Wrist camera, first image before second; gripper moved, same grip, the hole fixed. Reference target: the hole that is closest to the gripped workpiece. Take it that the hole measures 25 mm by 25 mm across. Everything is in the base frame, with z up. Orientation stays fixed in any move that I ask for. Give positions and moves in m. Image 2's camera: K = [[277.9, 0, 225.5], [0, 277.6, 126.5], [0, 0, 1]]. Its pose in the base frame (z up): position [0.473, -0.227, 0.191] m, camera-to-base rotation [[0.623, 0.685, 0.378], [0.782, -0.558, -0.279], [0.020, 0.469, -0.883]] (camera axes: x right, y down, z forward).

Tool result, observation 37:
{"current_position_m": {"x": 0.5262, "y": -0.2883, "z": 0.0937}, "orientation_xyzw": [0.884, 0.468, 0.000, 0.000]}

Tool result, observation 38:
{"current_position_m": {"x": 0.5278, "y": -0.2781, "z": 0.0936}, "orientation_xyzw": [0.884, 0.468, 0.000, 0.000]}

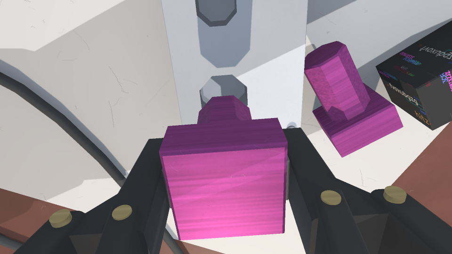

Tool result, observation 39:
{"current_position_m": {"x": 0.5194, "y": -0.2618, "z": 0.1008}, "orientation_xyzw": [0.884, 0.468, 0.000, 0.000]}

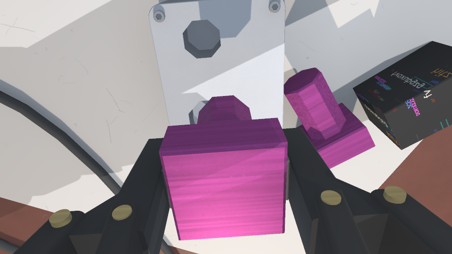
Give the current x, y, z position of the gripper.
{"x": 0.5194, "y": -0.2618, "z": 0.1008}
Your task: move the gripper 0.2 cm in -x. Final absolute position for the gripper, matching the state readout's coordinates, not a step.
{"x": 0.5174, "y": -0.2618, "z": 0.1008}
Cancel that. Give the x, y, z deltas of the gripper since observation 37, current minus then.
{"x": -0.0068, "y": 0.0265, "z": 0.0071}
